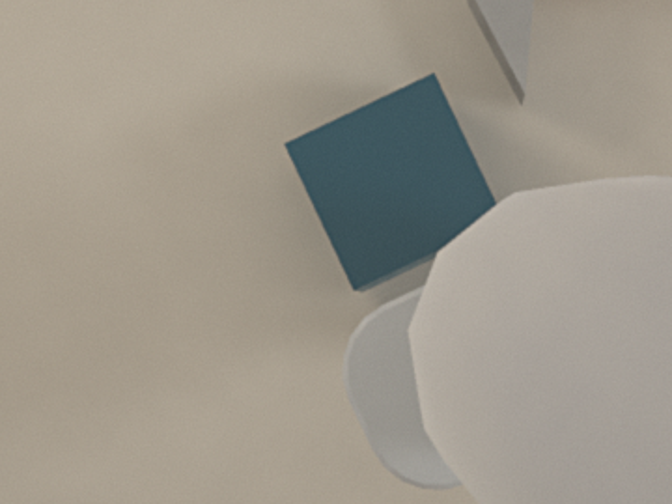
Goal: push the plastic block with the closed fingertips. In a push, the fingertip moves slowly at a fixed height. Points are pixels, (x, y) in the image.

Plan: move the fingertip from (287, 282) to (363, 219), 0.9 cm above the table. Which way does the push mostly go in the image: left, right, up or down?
right

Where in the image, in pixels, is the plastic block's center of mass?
(397, 187)

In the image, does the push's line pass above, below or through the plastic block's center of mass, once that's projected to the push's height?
Through it

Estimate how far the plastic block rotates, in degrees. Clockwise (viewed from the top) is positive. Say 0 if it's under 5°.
0
